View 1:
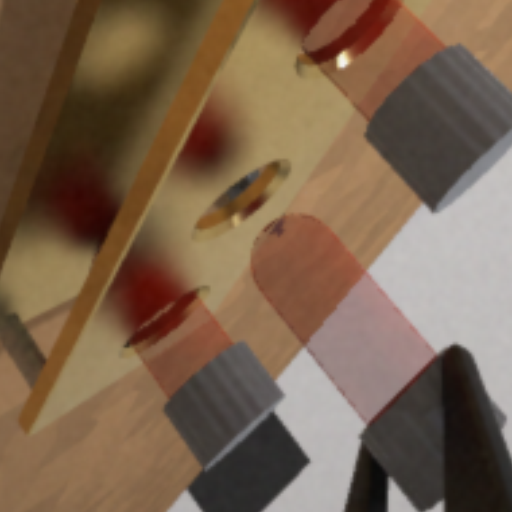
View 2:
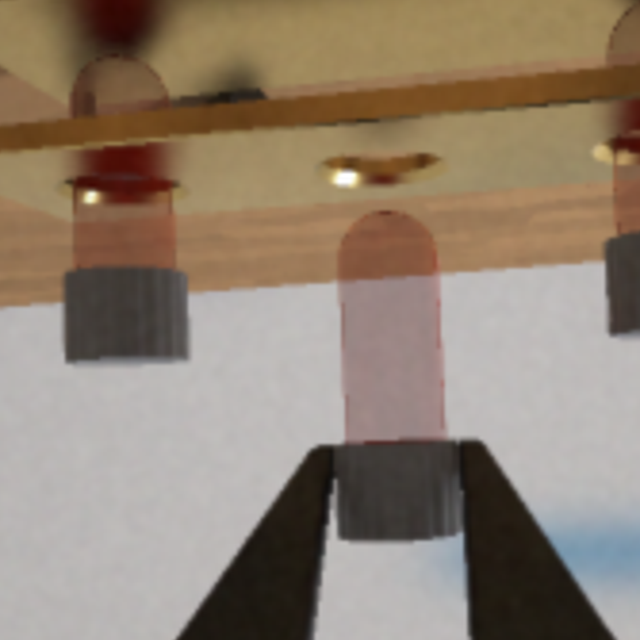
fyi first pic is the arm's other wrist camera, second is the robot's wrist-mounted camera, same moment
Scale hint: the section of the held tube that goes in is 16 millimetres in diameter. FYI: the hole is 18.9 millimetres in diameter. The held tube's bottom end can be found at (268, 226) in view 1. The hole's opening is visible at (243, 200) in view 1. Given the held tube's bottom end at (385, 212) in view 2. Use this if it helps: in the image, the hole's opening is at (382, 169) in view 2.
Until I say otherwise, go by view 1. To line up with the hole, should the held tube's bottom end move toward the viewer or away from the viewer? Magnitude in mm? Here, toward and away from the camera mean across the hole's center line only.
0.2 mm toward
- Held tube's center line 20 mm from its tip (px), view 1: (339, 311)
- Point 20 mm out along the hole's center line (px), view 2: (387, 293)
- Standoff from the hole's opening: 6.8 mm
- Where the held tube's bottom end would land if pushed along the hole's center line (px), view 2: (384, 170)
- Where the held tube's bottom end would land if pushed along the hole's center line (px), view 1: (246, 198)
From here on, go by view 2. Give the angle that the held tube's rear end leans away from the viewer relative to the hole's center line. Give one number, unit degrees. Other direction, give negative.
0.2
